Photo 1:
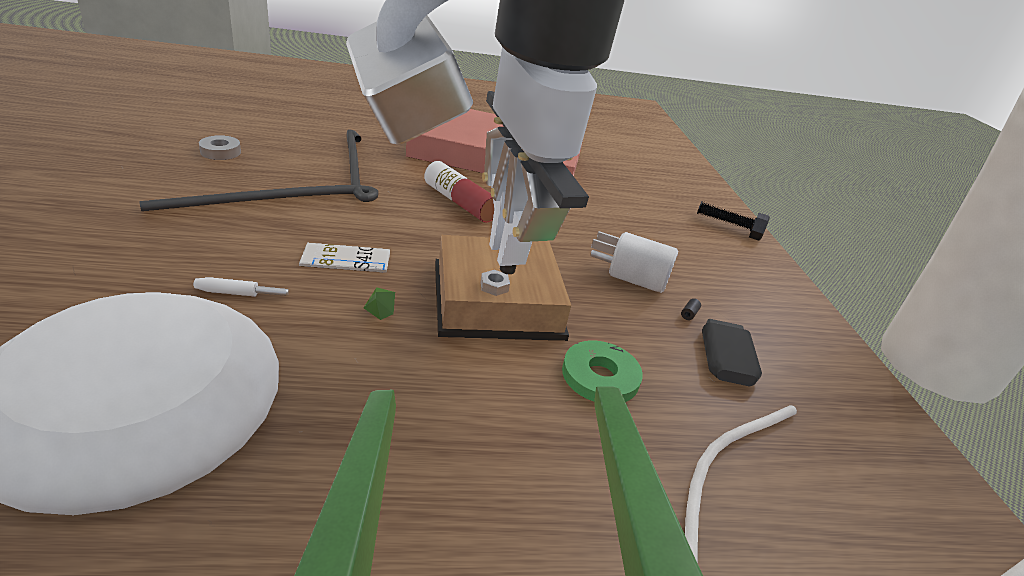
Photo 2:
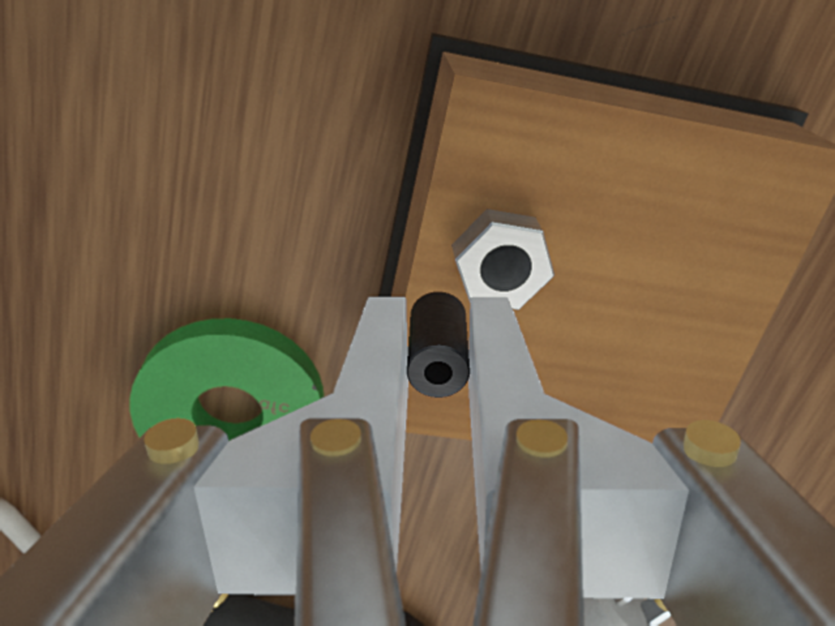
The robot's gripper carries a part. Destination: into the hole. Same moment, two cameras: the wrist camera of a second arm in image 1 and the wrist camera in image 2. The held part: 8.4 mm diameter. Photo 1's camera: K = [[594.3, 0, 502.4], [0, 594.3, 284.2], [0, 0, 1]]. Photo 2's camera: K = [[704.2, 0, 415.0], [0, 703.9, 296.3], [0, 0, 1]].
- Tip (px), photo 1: (507, 269)
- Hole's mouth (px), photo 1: (495, 277)
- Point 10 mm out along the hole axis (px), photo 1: (498, 262)
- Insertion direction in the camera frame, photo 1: [-0.14, 0.82, 0.56]
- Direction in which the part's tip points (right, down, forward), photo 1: [-0.16, 0.76, 0.62]
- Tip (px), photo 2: (438, 316)
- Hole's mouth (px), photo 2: (506, 268)
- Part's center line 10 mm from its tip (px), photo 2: (438, 352)
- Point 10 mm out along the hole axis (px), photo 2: (517, 297)
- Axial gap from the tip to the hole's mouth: 14.0 mm
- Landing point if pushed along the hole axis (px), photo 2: (430, 274)
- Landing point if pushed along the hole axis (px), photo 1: (503, 290)
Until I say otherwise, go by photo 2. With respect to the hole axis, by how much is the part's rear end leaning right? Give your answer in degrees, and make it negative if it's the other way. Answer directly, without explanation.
-4.8
